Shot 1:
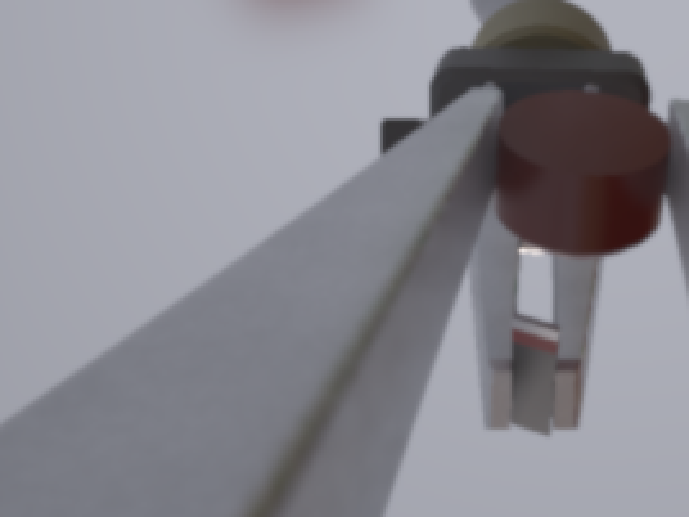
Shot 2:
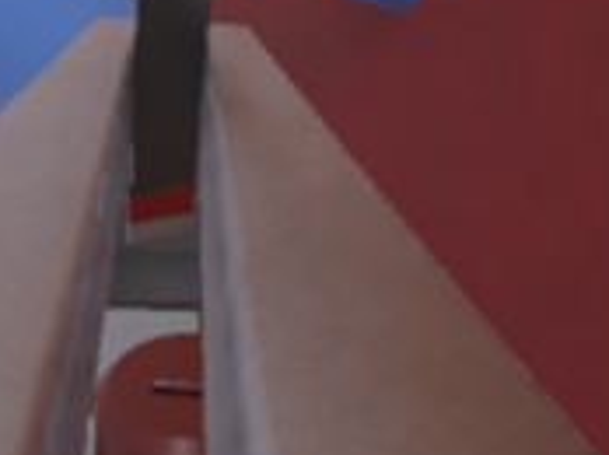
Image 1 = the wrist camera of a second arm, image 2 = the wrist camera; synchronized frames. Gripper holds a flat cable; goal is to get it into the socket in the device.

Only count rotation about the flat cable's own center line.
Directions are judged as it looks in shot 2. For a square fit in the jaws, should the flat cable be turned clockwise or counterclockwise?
clockwise
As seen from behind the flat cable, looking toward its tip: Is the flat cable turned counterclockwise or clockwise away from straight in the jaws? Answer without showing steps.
counterclockwise
